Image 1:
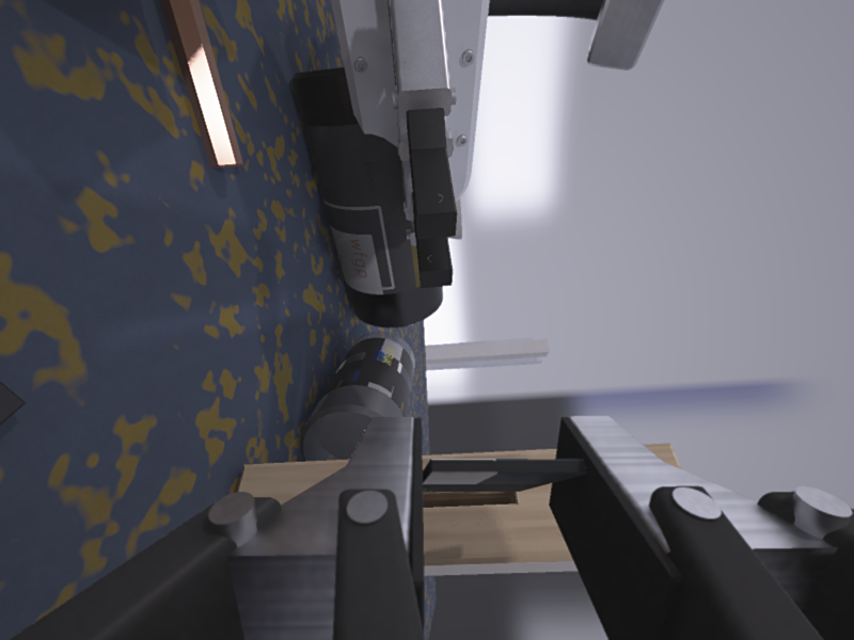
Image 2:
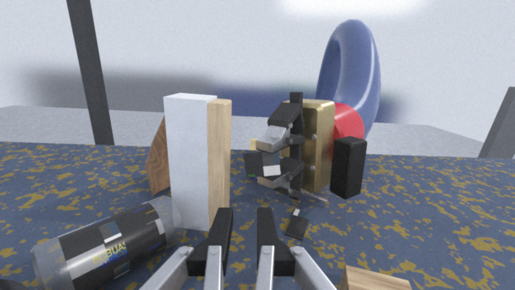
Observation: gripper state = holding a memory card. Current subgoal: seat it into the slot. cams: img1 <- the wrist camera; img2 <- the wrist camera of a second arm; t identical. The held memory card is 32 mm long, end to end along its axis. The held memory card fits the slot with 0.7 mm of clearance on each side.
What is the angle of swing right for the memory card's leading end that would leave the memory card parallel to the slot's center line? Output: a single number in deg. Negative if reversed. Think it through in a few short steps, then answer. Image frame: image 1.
Leading end at (468, 486)
30 mm back along its center line: (506, 467)
If it were straight, that would be at (469, 451)
The difference has a component of 35.4 px right
At about 6.43 px/mm, that's 35.4 / 6.43 = 5.5 mm
Its rear end leans asin(5.5 / 30) = 11° that way, so its leading end points left
So: 11

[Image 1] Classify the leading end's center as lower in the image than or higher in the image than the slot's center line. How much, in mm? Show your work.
Leading end at (468, 486), slot at (467, 498)
Gap along the axis ≈ 16.9 mm
Pushed straight in, it lands at (467, 498)
Its miss has a component of 0.1 px down in the image
Scale that way ≈ 4.16 px/mm
Offset = 0.1 / 4.16 = 0.0 mm
So: 0.0 mm

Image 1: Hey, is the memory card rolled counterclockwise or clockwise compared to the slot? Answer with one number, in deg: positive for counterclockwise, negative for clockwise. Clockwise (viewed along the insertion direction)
-1

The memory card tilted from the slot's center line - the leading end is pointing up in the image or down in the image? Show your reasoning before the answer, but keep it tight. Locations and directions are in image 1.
Leading end at (468, 486)
30 mm back along its center line: (506, 467)
If it were straight, that would be at (469, 451)
The difference has a component of 16.7 px down in the image
At about 6.68 px/mm, that's 16.7 / 6.68 = 2.5 mm
Its rear end leans asin(2.5 / 30) = 5° that way, so its leading end points up in the image
So: up

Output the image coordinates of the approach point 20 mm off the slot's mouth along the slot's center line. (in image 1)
(468, 483)

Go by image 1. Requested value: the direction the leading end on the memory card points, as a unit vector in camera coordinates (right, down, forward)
[-0.10, 0.50, 0.86]

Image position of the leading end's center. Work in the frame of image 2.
(245, 165)

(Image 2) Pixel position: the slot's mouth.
(227, 164)

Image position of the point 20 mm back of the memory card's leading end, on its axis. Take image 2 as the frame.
(266, 163)

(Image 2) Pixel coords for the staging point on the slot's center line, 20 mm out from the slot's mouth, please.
(248, 166)

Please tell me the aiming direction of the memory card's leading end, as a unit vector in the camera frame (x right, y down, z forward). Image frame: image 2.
[-0.99, 0.11, 0.05]

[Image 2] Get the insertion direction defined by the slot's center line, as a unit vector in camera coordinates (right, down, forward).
[-0.99, -0.09, 0.07]

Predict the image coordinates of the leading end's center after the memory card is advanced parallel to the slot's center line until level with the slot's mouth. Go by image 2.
(227, 164)
